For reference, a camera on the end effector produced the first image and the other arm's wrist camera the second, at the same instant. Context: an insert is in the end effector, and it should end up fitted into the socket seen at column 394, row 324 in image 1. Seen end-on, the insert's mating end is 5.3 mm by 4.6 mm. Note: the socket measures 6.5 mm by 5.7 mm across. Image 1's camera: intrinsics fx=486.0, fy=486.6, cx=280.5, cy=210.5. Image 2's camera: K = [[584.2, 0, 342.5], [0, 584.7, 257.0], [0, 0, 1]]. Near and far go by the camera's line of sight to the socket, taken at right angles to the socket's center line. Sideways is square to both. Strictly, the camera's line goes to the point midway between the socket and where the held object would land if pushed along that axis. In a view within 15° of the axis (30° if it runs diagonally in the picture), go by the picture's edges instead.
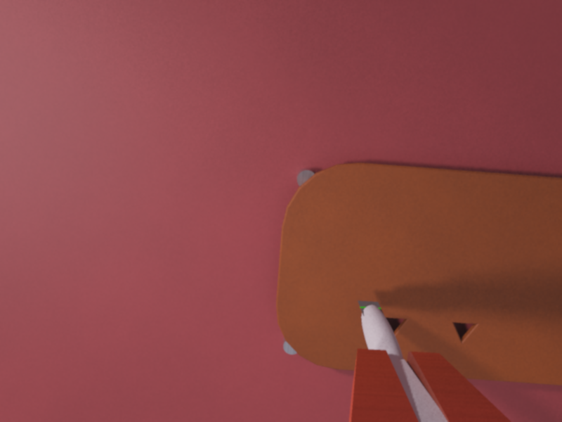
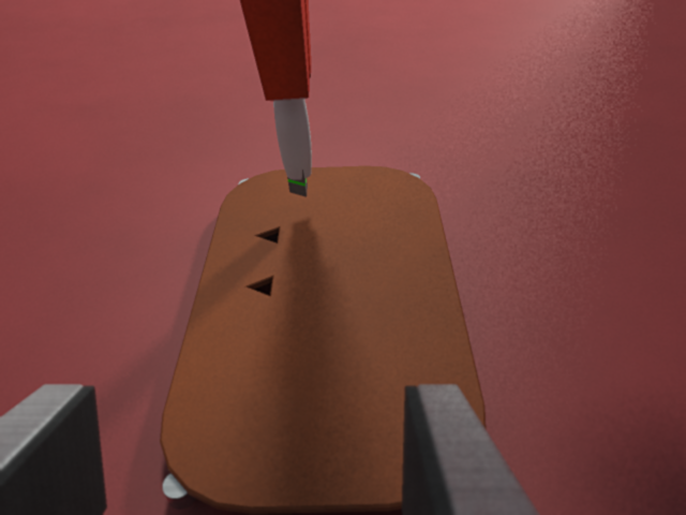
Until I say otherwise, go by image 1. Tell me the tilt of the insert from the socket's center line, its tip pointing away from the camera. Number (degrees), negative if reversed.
-2
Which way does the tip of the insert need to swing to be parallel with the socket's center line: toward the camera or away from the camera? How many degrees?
Away, 2 deg
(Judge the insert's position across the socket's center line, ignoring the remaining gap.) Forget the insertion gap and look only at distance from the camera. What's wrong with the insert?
Too close to the camera.
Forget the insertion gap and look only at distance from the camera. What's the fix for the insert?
Move it away from the camera.
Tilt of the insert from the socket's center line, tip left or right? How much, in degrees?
Left, 1 deg
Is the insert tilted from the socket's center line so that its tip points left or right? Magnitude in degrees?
Left, 1 deg
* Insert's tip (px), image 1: (366, 306)
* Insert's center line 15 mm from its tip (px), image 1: (379, 336)
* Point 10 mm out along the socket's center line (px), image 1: (403, 343)
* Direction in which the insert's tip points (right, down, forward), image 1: [-0.02, -0.27, 0.96]
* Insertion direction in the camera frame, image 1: [0.01, -0.24, 0.97]
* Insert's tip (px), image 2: (301, 192)
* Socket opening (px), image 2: (270, 235)
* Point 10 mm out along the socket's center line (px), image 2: (266, 201)
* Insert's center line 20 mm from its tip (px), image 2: (291, 121)
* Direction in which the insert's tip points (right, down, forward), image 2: [0.07, 0.75, 0.65]
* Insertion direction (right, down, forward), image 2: [0.04, 0.77, 0.63]
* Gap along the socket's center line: 6.3 mm
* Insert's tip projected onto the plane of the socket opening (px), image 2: (303, 212)
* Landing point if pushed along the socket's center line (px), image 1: (363, 296)
